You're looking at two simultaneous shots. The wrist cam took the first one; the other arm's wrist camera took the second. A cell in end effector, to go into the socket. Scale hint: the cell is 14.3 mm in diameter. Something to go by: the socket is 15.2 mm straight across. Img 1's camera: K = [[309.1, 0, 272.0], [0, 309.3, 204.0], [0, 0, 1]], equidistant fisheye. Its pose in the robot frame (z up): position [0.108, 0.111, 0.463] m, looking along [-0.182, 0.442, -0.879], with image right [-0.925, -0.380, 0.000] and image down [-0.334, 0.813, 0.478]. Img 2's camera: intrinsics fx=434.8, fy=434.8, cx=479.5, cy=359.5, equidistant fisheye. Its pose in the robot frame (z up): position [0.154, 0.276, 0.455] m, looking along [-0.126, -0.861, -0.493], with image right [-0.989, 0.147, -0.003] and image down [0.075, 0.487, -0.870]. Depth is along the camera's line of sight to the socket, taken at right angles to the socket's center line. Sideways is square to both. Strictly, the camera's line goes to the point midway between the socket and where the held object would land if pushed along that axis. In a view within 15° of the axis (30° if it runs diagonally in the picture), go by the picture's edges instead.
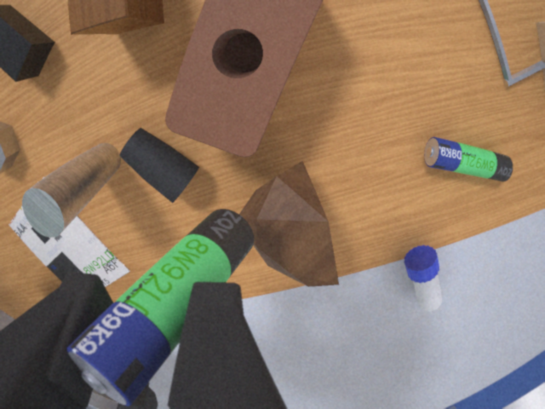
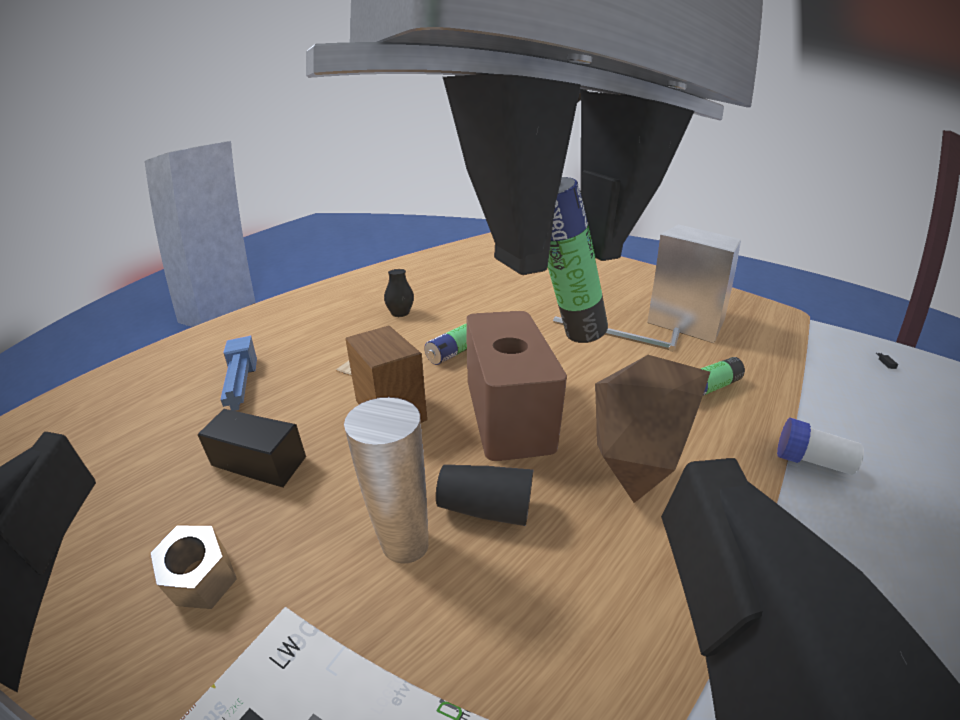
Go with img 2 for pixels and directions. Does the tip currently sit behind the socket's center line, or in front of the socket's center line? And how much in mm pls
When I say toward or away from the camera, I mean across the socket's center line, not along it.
In front, 34 mm

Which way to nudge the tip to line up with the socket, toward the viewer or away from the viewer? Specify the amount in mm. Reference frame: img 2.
Away, 34 mm

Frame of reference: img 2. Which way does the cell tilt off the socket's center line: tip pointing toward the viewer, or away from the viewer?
Away

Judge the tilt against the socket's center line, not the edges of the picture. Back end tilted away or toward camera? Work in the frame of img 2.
toward

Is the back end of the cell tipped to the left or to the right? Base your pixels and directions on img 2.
left

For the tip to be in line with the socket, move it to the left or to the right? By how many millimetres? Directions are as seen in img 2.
Left, 28 mm

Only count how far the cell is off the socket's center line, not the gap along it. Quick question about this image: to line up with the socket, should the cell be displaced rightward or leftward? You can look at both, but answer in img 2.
It should be displaced leftward.
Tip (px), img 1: (230, 232)
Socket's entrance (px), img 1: (237, 53)
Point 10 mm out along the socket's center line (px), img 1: (233, 54)
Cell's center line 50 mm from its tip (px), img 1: (96, 379)
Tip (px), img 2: (586, 329)
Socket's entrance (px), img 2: (510, 345)
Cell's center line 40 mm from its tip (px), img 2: (560, 219)
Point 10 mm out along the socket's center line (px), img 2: (511, 324)
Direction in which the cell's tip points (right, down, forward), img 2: [0.32, 0.72, 0.61]
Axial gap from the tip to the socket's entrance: 26 mm
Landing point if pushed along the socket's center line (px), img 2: (578, 395)
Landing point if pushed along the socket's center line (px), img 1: (239, 189)
